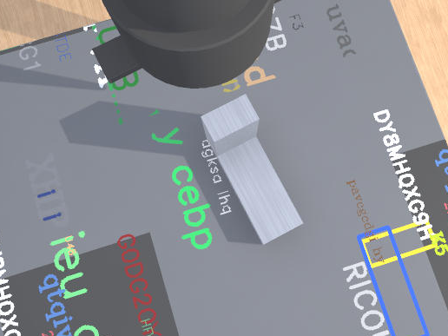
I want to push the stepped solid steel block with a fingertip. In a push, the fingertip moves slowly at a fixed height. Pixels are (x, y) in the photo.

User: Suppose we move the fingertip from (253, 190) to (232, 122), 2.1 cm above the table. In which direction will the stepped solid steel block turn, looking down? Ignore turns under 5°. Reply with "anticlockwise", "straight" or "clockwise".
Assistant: straight
